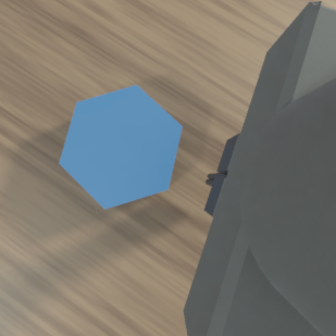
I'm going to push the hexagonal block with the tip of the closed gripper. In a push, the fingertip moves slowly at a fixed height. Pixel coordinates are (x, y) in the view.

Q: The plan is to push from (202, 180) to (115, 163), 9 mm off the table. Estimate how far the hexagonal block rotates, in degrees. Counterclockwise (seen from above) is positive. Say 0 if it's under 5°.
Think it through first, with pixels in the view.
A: In the view, it goes mostly left.
The center of mass is at (124, 147).
The push's line passes below the center of mass.
Pushing left, below the center of mass, turns it clockwise.
Answer: -28
